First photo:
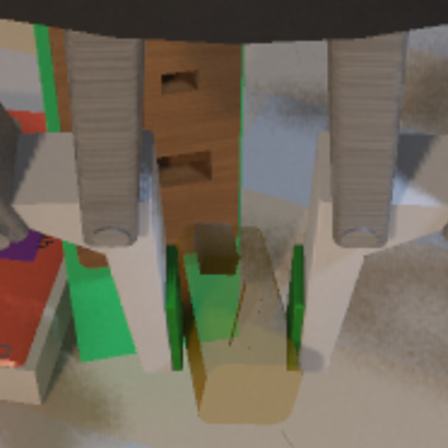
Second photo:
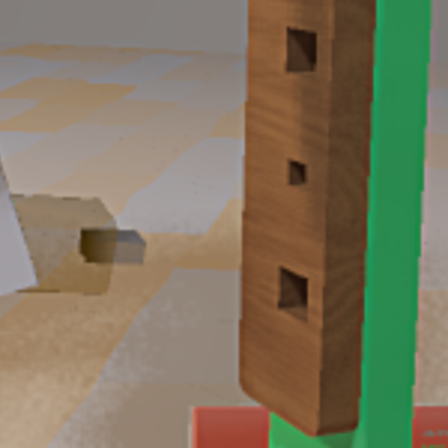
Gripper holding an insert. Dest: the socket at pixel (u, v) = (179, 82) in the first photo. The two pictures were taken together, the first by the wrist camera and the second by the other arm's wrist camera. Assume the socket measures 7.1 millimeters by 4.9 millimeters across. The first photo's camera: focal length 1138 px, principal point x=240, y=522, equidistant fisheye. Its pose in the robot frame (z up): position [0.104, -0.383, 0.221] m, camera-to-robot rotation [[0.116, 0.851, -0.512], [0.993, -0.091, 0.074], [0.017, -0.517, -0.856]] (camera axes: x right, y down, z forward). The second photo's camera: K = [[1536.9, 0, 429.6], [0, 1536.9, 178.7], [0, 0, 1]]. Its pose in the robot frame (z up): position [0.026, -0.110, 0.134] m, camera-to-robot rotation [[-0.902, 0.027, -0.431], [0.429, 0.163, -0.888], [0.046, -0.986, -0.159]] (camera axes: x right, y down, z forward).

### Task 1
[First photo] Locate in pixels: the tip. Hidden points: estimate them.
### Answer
x=211, y=231
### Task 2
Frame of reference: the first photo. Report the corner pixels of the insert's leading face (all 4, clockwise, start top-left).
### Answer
x=196, y=221, x=230, y=223, x=226, y=240, x=192, y=239
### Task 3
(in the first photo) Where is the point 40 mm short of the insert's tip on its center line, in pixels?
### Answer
x=249, y=390
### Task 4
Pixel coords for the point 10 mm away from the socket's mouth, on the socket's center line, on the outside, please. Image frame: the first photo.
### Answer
x=189, y=113
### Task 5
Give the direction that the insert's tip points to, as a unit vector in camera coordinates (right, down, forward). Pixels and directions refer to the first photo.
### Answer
[-0.16, -0.79, 0.58]
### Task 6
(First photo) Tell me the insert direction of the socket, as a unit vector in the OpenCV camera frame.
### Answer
[-0.22, -0.84, 0.50]
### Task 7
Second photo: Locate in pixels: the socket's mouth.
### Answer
x=296, y=175
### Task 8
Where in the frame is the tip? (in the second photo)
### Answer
x=139, y=247
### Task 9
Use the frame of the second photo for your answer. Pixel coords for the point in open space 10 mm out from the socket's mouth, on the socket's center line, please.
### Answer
x=247, y=177
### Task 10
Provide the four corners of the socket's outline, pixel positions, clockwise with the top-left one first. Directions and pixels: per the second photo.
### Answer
x=288, y=158, x=306, y=164, x=305, y=191, x=288, y=185
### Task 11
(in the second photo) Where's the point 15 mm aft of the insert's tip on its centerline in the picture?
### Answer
x=54, y=244
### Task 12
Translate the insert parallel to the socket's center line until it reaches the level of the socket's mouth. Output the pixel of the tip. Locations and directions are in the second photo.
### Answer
x=294, y=236
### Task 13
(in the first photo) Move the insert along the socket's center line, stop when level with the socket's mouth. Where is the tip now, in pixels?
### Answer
x=181, y=128
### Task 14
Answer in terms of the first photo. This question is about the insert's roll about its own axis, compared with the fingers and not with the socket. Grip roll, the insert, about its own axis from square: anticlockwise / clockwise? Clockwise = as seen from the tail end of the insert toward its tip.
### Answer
Clockwise
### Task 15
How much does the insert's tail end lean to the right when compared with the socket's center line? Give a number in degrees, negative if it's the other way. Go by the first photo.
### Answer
-2
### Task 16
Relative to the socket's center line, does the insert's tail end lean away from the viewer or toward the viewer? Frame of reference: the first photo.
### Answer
Toward
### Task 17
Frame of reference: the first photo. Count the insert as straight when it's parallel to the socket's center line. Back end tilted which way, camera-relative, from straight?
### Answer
Toward the camera.
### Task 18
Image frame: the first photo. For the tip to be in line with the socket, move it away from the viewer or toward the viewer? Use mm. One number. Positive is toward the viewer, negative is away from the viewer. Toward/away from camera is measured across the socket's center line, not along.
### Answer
11.3
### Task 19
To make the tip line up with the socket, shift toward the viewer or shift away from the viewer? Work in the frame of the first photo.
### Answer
Toward
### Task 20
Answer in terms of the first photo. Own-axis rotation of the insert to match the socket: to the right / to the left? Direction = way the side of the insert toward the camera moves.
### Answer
Left
